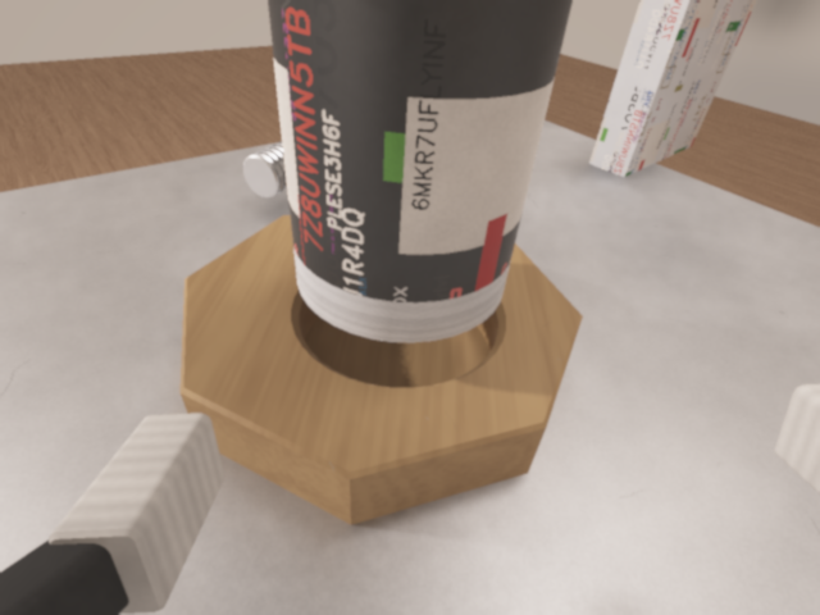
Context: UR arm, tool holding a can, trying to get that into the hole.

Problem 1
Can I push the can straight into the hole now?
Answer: Yes. It's lined up and straight, so slide it straight in.
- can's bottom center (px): [401, 278]
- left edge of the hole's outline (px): [300, 300]
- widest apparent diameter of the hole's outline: 201 px
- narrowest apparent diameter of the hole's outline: 128 px
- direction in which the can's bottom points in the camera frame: [-0.07, 0.77, 0.63]
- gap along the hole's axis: 10 mm
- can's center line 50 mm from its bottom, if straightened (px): [413, 86]
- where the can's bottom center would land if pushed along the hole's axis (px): [399, 306]
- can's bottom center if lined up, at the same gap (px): [401, 278]
